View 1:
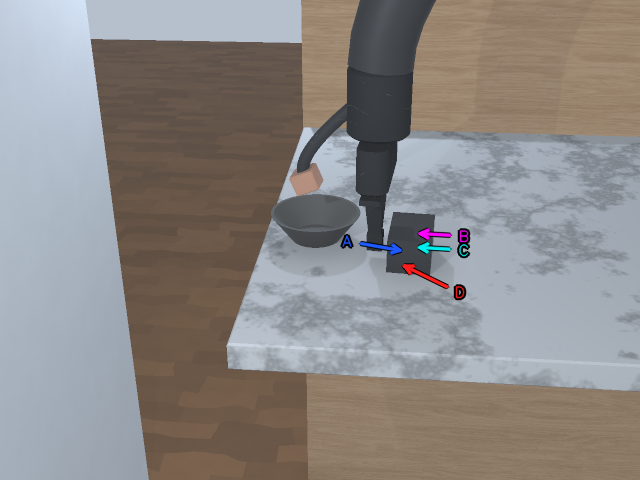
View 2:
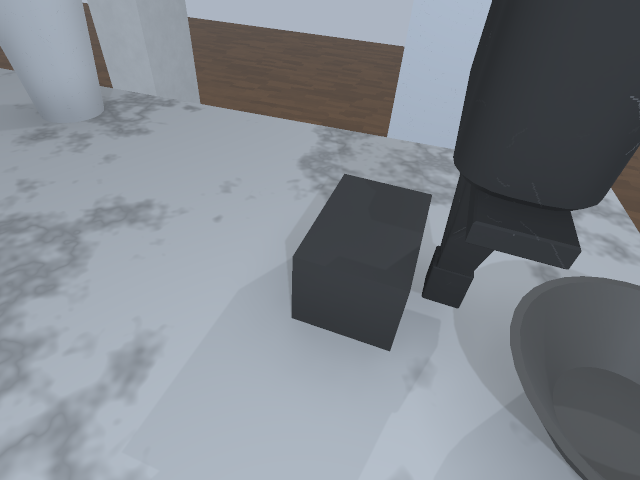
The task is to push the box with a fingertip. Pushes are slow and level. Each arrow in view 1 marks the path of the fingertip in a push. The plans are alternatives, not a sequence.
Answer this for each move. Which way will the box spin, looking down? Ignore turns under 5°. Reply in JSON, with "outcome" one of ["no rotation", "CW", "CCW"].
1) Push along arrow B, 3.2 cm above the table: {"outcome": "no rotation"}
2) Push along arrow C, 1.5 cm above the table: {"outcome": "no rotation"}
